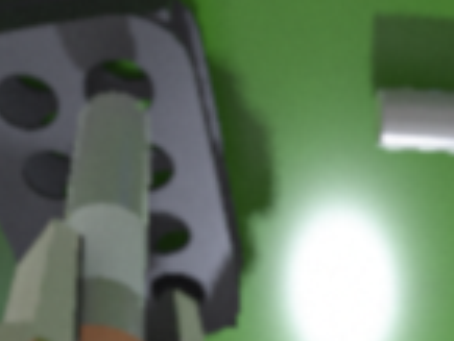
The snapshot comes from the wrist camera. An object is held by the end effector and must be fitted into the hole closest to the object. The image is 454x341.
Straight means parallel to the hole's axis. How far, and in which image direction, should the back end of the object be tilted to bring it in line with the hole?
7° to the left
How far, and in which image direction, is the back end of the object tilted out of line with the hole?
7° to the right
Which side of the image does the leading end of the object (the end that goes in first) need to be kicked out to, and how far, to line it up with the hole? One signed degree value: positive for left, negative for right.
-7°
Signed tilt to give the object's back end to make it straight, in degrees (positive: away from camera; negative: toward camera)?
-2°
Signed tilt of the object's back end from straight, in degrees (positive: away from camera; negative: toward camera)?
+2°
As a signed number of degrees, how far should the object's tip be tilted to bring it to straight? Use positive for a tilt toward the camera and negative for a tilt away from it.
-2°
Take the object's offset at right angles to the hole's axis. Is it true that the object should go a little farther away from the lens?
No
